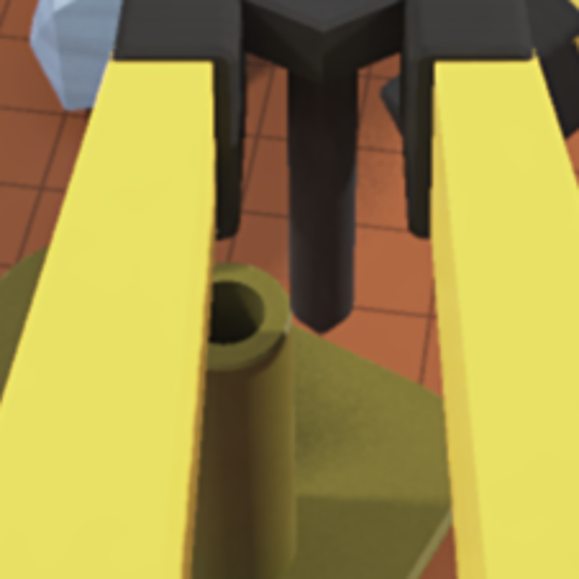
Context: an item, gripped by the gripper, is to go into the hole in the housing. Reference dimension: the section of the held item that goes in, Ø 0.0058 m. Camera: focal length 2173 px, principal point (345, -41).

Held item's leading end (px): (321, 326)
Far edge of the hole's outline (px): (225, 280)
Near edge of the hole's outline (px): (225, 345)
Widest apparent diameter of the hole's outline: 80 px
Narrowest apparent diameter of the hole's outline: 64 px
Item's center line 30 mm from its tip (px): (322, 100)
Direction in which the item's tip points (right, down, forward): [-0.01, 0.73, 0.69]
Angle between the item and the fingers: 73 deg
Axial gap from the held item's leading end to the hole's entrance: 1.1 mm
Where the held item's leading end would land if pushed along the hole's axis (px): (321, 333)
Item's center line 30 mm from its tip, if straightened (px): (320, 100)
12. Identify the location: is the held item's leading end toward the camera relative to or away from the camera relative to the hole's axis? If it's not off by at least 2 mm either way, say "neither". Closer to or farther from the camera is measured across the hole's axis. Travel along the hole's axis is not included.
Toward
